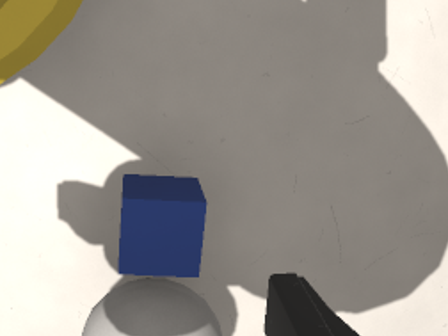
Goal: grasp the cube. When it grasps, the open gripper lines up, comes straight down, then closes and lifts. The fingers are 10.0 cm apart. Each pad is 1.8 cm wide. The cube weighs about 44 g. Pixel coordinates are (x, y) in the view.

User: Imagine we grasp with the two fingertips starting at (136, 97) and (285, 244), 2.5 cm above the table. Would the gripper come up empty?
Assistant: Yes
